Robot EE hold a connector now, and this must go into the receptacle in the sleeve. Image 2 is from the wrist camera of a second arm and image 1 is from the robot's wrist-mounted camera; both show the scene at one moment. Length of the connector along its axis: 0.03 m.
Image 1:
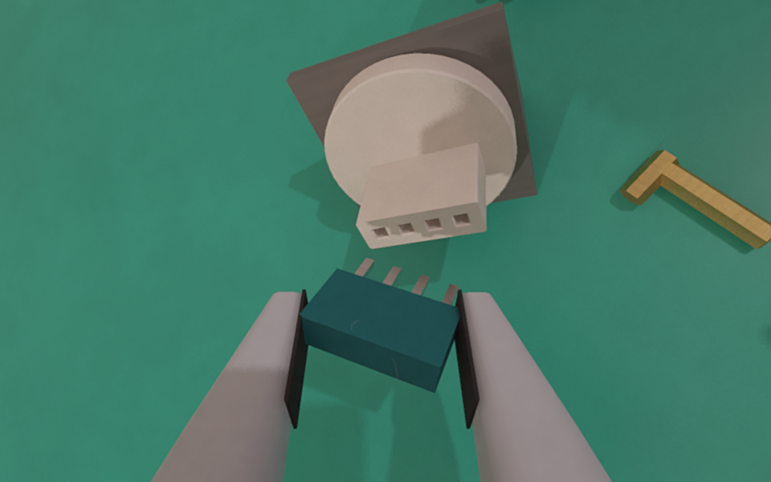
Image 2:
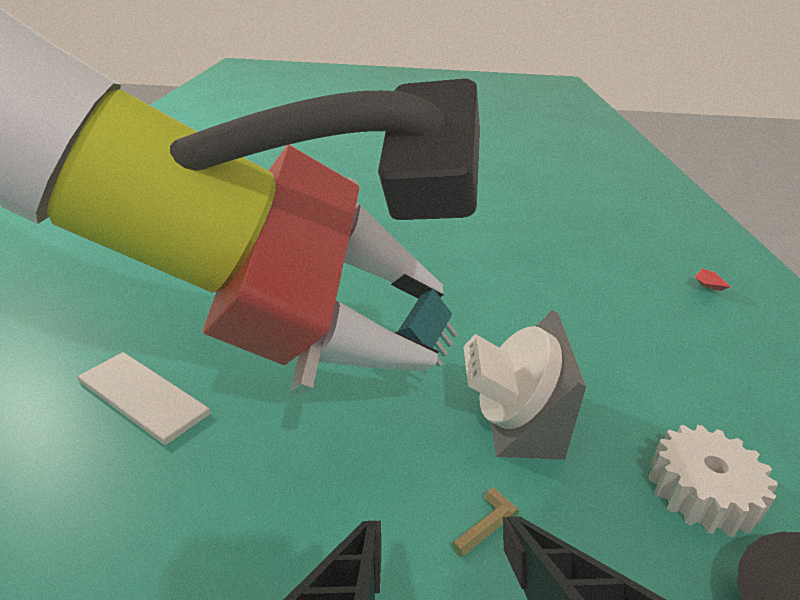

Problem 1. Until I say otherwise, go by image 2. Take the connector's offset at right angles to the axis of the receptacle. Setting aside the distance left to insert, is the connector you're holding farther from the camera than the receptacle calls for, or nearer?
Farther

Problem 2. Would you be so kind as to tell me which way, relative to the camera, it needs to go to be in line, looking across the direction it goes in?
Toward the camera

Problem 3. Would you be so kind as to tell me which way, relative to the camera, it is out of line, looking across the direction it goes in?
Away from the camera

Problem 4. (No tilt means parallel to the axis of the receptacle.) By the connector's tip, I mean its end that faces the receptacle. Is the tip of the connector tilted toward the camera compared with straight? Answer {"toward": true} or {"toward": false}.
{"toward": false}

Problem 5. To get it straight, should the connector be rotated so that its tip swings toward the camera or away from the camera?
Toward the camera

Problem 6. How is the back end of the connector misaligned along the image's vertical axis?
Tilted up

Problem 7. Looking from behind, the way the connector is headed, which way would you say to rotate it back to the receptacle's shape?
Counterclockwise.

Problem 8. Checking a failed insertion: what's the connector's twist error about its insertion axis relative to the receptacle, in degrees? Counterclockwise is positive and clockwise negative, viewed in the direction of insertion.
-22°

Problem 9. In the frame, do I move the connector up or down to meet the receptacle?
up

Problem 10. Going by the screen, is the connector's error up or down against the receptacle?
The error is down on the screen.

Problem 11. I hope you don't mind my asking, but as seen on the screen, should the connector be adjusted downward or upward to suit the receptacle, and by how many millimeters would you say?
Upward, 2.0 mm
